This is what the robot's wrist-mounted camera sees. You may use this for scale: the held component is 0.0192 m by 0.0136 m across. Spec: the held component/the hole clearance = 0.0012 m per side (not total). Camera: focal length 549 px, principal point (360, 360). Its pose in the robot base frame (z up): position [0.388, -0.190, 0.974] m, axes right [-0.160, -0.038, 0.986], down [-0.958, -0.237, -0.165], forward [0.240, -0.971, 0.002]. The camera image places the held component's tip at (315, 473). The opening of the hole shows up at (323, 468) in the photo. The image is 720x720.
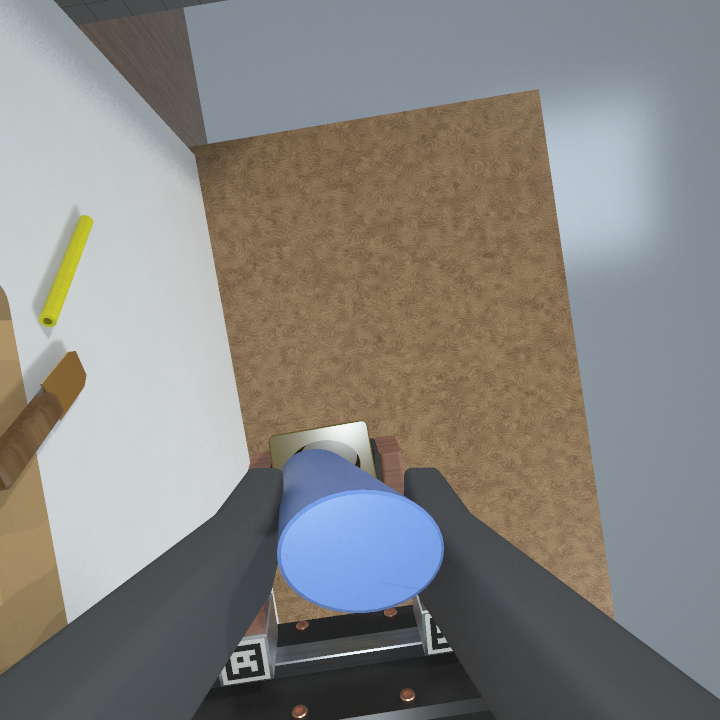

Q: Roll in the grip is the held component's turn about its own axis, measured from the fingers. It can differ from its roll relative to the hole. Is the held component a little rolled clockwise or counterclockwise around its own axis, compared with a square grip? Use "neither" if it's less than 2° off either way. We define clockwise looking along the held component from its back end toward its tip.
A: neither
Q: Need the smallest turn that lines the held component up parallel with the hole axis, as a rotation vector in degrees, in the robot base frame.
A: [-6, -1, -1]
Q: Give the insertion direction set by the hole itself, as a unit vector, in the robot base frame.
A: [0.14, -0.99, -0.05]
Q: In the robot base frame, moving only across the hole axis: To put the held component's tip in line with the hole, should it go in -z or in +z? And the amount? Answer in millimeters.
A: +z, 2 mm
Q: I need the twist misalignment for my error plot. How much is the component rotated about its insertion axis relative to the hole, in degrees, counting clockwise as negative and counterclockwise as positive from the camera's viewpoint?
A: -10°
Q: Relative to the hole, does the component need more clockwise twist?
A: No.
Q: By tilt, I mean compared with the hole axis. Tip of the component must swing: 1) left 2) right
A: 2
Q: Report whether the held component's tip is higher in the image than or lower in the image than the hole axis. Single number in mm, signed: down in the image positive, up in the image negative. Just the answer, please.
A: 1
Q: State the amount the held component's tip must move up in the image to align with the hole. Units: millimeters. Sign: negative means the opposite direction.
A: 1
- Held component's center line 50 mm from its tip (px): (330, 498)
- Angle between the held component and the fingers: 17°
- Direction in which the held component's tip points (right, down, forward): [-0.14, 0.11, 0.98]
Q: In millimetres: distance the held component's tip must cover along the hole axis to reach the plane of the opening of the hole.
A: Can't tell exactly from nearly end-on: roughly 0 to 12 mm. A side view would settle it.
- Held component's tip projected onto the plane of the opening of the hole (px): (316, 471)
